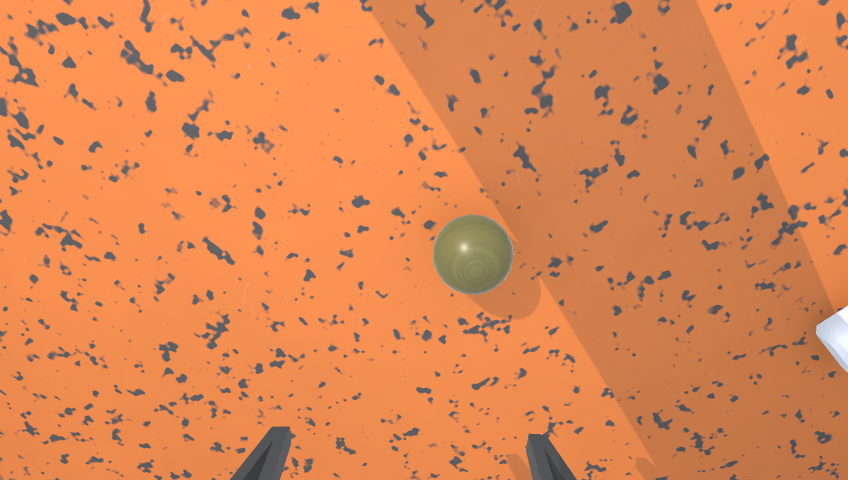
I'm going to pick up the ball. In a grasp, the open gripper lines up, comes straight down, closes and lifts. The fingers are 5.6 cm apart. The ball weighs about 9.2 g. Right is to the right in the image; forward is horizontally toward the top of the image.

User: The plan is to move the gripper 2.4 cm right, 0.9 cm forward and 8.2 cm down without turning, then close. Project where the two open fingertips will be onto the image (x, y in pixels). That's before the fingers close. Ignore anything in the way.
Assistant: (404, 257) and (550, 262)

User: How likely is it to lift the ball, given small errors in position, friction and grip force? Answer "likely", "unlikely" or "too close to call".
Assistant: likely

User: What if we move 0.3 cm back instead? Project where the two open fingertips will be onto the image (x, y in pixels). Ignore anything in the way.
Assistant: (291, 445) and (526, 452)

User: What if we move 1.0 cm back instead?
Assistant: (294, 465) and (524, 472)

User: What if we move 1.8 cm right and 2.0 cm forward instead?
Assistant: (363, 364) and (616, 372)

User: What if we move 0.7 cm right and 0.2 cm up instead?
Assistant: (317, 440) and (556, 447)

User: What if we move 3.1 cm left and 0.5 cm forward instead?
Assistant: (155, 417) and (397, 424)
